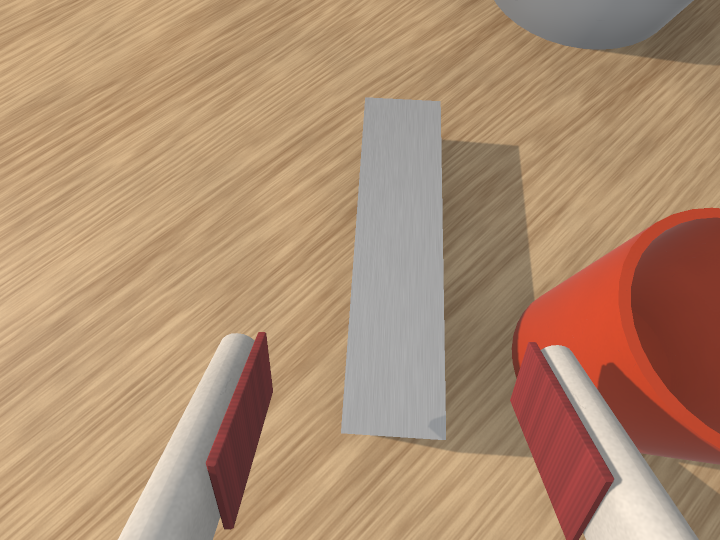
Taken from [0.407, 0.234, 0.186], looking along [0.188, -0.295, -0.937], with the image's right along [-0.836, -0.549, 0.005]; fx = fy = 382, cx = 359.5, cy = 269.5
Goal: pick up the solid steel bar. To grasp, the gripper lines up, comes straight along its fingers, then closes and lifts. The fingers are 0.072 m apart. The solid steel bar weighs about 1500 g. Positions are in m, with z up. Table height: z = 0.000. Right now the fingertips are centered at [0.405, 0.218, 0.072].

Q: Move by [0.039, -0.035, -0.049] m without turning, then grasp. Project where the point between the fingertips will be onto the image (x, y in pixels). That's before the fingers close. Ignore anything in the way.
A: [351, 264]

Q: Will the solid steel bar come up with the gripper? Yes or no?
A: No

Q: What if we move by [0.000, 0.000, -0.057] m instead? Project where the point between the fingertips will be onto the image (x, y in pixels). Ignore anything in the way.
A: [382, 382]

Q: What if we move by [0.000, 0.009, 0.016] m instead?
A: [380, 390]

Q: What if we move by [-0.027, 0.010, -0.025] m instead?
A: [439, 448]

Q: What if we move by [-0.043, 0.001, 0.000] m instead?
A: [527, 460]

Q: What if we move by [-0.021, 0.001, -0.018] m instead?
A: [443, 411]

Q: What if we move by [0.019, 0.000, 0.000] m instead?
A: [339, 331]

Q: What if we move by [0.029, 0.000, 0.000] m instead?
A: [313, 313]
